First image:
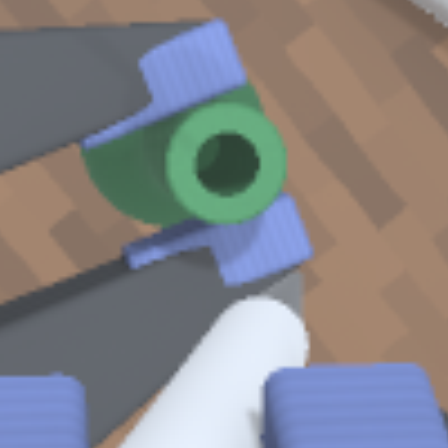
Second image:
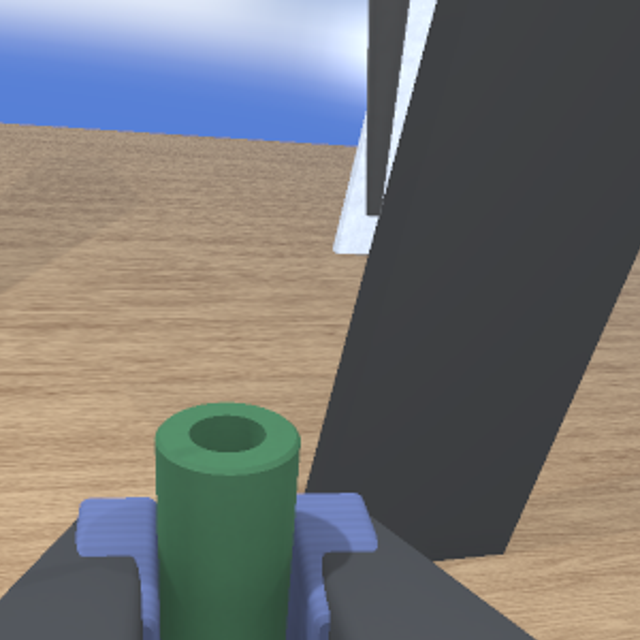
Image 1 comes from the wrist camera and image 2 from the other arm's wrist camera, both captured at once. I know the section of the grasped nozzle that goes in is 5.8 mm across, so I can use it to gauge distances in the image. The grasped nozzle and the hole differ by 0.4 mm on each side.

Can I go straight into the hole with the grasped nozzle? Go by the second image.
Not yet. Swing the grasped nozzle's rear end 2.8 deg right and 10.5 deg away from the camera, pivoting on its tip. Move the grasped nozzle 10.5 mm left and 2.7 mm toward the camera. Then slide it straight in.
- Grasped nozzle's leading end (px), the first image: (296, 276)
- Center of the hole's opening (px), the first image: (226, 164)
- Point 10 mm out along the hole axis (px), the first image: (236, 169)
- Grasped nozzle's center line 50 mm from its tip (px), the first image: (255, 352)
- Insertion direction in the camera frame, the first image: [0.02, -0.16, 0.99]
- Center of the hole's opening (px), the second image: (227, 433)
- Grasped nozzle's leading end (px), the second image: (373, 213)
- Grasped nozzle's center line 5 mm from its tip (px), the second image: (378, 148)
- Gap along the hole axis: 18.3 mm
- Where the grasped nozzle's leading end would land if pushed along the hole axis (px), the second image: (349, 425)
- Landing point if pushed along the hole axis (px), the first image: (273, 257)

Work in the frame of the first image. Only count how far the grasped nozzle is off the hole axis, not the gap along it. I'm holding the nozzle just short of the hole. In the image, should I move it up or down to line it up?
up

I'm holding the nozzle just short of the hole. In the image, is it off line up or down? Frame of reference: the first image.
down

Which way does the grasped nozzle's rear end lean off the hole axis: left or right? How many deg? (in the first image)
Left, 10.8 deg
